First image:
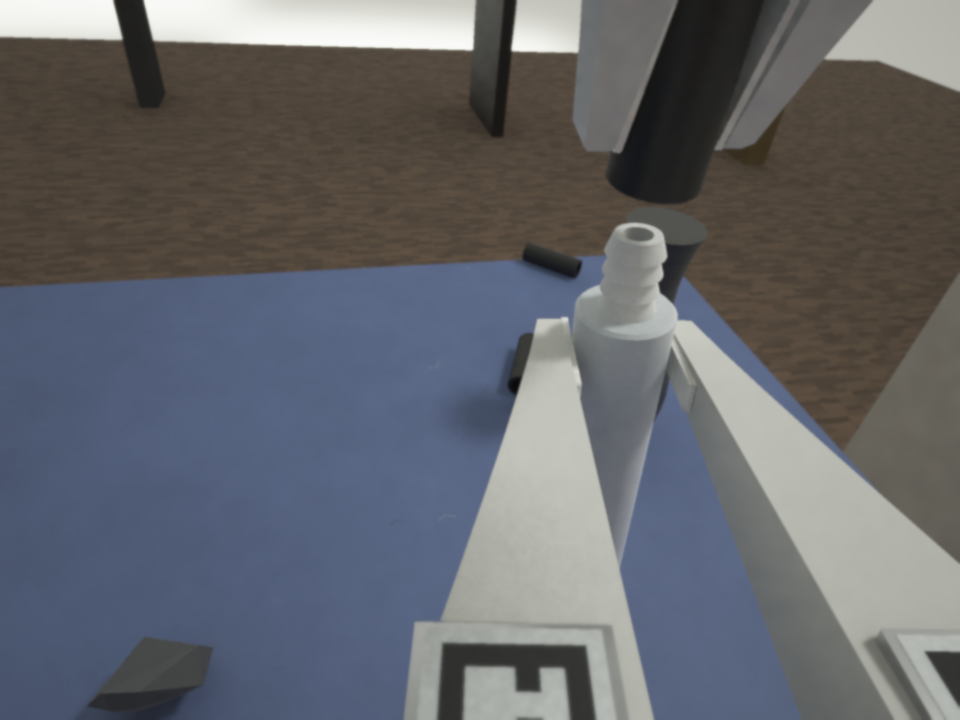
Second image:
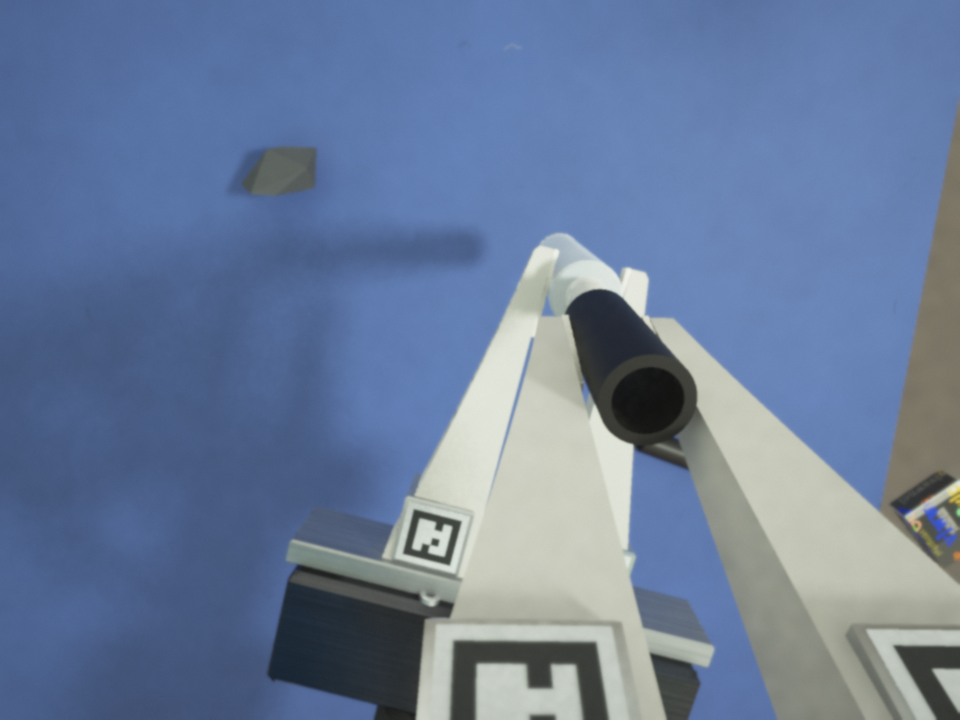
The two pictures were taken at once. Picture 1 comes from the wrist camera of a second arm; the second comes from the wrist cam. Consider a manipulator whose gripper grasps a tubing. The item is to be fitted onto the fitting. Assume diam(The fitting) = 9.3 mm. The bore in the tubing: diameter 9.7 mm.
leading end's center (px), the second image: x=597, y=322
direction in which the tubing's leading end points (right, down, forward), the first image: [-0.07, 0.74, 0.67]

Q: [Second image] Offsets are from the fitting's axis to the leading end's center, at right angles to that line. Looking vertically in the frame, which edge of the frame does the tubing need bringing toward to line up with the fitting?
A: The top edge

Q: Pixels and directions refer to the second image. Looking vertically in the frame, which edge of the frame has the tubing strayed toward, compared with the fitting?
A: The bottom edge
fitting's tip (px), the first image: x=638, y=234
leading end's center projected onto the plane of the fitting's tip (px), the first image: x=642, y=238
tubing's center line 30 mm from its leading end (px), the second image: x=633, y=378
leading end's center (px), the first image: x=652, y=182
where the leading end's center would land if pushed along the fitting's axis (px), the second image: x=592, y=313

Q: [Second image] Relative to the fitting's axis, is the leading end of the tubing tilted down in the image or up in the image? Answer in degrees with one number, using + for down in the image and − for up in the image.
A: -4.8

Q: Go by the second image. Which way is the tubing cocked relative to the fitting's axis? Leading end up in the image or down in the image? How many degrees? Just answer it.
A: up, 4.8 deg
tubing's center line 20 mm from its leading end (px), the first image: x=696, y=23
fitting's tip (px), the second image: x=592, y=307
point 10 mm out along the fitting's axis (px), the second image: x=598, y=316

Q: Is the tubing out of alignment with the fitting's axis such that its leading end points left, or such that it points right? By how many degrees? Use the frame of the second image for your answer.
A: left, 3.4 deg

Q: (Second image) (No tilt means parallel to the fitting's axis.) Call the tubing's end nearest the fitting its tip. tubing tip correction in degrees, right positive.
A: 3.4
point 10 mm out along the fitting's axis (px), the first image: x=649, y=168
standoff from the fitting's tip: 8.6 mm
